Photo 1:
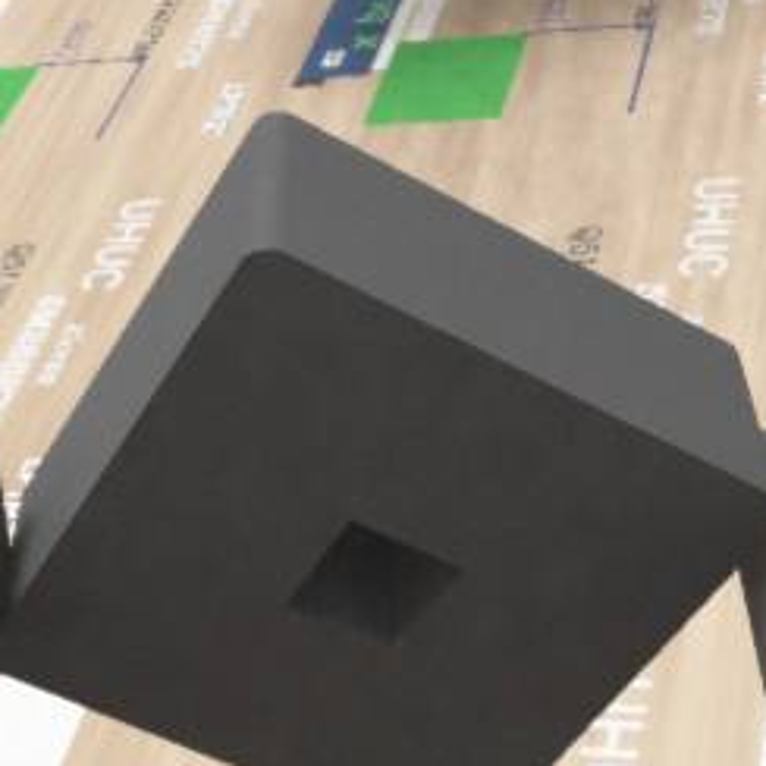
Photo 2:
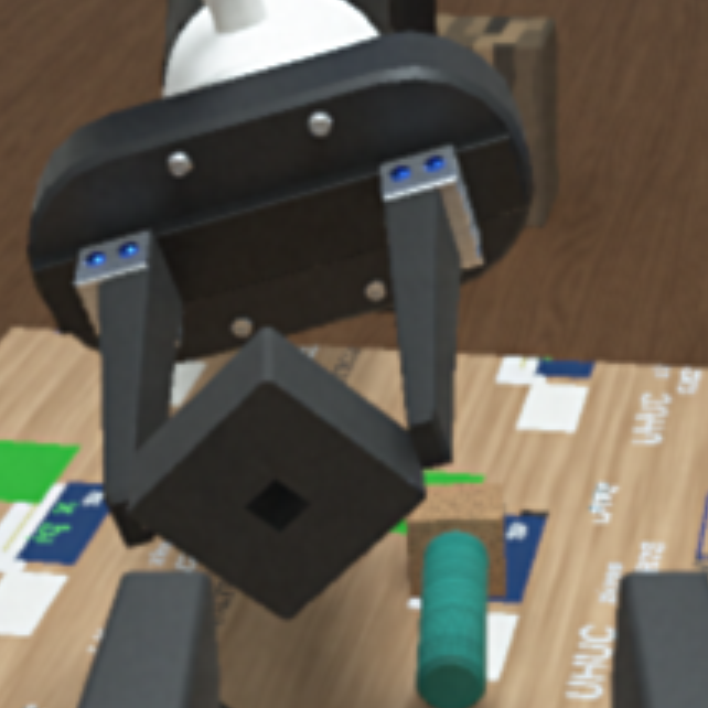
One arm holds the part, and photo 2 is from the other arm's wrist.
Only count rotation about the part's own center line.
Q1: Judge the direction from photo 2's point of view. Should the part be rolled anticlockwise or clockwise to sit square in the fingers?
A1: clockwise

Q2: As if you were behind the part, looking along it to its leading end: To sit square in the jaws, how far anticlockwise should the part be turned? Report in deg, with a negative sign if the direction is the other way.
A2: 31

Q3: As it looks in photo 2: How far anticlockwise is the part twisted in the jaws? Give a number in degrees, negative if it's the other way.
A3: 31

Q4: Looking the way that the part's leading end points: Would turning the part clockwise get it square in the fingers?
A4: no
